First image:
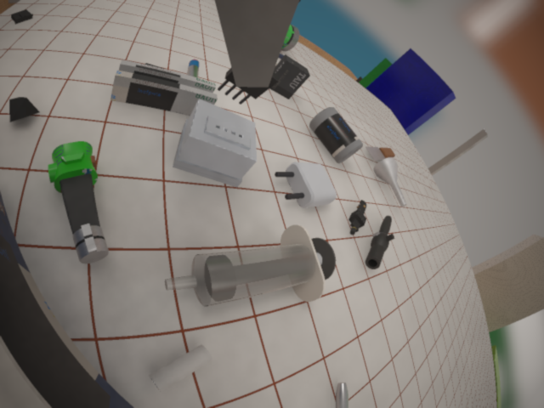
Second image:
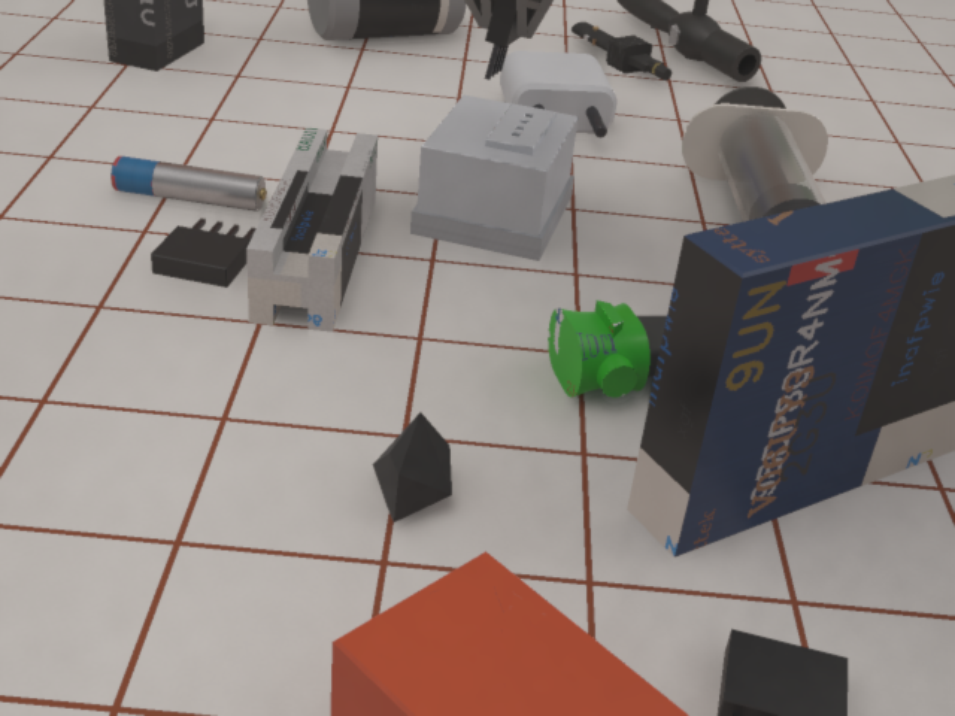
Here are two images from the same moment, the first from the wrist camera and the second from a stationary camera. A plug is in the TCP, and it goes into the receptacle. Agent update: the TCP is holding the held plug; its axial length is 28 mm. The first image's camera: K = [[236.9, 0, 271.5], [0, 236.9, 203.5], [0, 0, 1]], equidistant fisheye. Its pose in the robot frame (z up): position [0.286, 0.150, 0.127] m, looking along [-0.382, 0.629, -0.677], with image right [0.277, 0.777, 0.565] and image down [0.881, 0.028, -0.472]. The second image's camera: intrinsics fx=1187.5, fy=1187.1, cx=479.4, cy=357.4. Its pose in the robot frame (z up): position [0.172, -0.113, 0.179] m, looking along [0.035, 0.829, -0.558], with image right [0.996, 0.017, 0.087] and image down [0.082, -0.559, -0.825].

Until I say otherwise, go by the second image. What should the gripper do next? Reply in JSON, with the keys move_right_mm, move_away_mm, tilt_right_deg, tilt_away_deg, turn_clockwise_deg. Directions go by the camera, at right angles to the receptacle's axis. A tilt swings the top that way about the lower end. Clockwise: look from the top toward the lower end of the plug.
{"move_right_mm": 9.7, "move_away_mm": 7.6, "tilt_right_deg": -10, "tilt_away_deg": -9, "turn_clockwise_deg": 1}
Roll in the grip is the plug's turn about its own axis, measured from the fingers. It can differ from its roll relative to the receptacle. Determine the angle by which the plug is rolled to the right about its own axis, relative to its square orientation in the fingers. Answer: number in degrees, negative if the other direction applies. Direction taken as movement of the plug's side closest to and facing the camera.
1
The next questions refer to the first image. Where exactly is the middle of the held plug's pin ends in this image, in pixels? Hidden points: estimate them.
(229, 96)
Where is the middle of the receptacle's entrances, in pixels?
(229, 131)
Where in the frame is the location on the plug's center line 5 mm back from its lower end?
(235, 91)
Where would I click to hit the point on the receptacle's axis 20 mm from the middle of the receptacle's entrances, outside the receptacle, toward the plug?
(246, 107)
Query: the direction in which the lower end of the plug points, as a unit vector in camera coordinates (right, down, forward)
[-0.71, 0.30, 0.64]
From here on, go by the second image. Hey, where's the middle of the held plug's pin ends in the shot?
(493, 74)
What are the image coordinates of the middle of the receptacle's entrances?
(522, 124)
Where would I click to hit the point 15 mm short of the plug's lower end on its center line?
(508, 21)
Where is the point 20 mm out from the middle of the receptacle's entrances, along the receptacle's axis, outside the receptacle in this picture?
(529, 58)
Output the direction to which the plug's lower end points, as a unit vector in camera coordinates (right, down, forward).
[-0.27, 0.87, 0.42]
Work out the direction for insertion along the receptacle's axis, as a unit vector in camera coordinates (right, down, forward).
[-0.09, 0.83, 0.56]
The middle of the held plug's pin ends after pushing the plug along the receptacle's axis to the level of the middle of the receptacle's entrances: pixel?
(487, 131)
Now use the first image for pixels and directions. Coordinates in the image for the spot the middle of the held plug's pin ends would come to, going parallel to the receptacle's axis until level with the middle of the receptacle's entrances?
(216, 117)
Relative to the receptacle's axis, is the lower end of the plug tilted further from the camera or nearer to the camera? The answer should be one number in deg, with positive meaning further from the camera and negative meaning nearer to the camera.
5
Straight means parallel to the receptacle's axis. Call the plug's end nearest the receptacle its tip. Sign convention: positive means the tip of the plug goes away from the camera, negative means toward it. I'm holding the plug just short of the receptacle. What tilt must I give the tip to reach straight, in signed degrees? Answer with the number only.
-5
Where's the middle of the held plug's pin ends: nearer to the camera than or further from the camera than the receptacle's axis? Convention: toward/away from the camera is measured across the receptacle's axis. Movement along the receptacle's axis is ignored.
Further
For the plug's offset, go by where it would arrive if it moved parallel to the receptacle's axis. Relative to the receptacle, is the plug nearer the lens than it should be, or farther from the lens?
Farther
